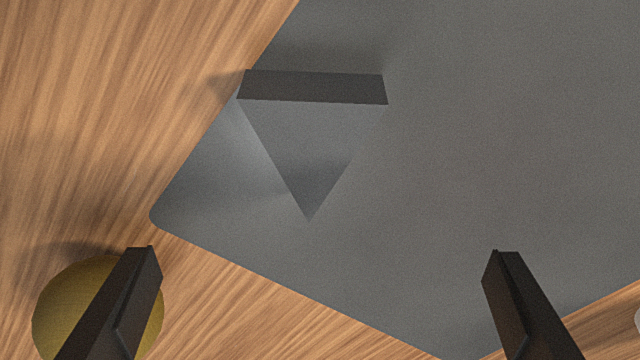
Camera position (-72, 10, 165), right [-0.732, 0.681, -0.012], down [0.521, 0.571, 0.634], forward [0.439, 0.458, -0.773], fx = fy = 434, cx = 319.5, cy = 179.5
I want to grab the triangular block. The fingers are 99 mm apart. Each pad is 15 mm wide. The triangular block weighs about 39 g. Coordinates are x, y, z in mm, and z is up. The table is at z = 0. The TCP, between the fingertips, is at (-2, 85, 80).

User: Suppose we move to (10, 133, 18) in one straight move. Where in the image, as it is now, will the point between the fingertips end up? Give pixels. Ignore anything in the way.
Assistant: (372, 220)

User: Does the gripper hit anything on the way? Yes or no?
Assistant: No
